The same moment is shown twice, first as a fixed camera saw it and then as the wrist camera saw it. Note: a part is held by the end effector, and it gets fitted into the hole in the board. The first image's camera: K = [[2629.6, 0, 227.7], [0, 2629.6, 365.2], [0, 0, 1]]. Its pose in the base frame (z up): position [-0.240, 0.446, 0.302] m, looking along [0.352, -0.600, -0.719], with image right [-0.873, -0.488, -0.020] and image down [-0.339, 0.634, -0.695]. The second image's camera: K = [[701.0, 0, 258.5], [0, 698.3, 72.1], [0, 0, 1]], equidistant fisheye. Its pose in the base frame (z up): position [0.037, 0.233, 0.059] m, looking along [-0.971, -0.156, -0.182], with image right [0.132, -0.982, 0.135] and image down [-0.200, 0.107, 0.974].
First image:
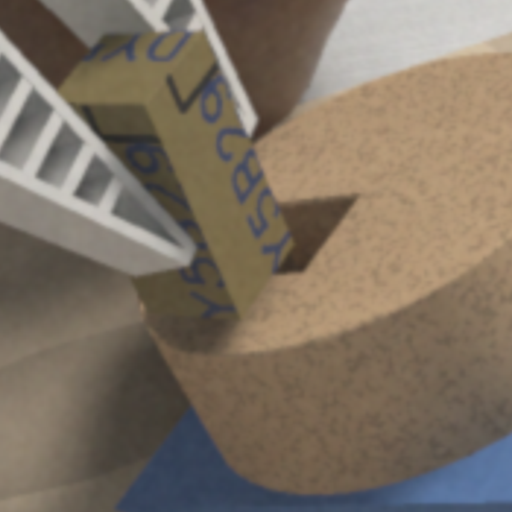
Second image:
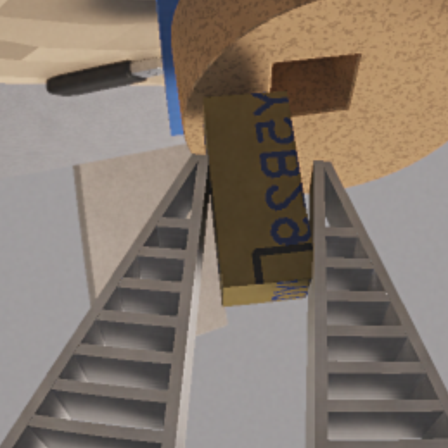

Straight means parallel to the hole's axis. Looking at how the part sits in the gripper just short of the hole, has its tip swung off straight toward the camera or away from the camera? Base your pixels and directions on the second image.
Its tip has swung 8° toward the camera.

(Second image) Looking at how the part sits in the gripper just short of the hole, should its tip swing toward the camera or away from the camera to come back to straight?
Its tip should swing 8° away from the camera.

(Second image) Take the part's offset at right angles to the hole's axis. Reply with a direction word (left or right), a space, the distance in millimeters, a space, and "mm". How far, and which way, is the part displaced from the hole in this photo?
left 15.1 mm

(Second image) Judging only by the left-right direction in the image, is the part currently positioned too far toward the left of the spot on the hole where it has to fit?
Yes

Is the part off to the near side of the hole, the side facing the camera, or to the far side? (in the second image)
near

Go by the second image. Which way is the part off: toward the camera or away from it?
Toward the camera, 2.9 mm.

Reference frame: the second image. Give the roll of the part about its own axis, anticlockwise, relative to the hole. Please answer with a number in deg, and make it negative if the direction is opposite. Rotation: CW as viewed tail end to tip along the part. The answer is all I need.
0

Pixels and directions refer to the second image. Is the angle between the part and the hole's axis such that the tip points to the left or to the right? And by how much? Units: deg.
Right, 4 deg
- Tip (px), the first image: [220, 279]
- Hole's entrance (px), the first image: [282, 237]
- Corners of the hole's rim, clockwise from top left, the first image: [264, 205], [358, 195], [302, 270], [207, 279]
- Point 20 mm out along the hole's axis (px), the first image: [221, 126]
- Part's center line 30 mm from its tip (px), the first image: [145, 111]
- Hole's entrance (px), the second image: [312, 87]
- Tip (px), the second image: [243, 113]
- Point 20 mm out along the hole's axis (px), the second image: [335, 166]
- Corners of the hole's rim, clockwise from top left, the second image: [272, 64], [359, 55], [347, 108], [268, 118]
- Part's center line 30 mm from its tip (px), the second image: [262, 254]
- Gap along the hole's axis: 4.3 mm
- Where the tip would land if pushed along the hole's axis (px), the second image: [239, 97]
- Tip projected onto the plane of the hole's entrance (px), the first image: [234, 302]

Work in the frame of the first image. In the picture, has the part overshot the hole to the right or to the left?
It has overshot to the left.
